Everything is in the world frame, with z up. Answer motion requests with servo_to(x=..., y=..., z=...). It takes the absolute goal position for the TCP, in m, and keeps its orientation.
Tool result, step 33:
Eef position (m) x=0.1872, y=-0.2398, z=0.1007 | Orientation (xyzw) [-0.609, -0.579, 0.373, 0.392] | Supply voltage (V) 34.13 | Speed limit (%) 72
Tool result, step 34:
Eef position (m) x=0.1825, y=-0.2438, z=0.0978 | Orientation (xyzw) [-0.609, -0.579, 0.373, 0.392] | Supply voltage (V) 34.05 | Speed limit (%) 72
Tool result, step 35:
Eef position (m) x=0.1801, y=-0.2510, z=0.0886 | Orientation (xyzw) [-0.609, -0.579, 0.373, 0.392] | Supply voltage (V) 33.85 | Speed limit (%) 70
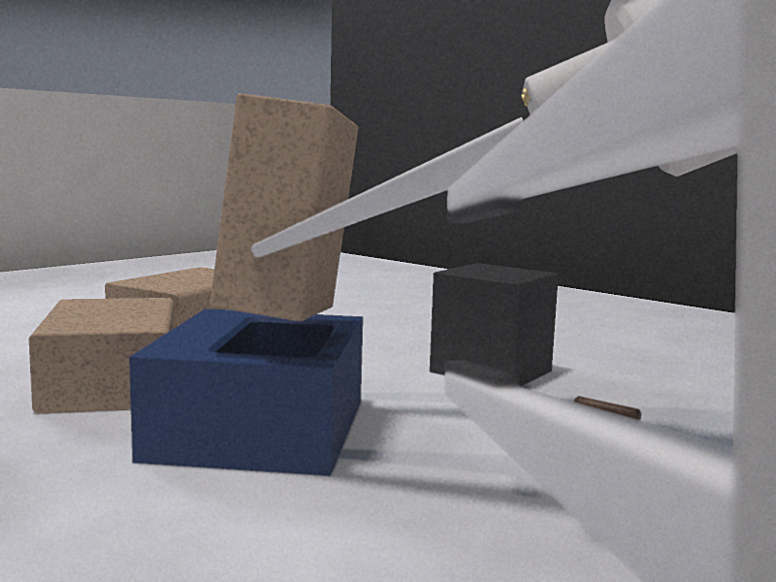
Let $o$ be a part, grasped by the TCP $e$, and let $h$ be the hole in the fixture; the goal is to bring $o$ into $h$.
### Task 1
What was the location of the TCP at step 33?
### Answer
x=0.1872, y=-0.2398, z=0.1007
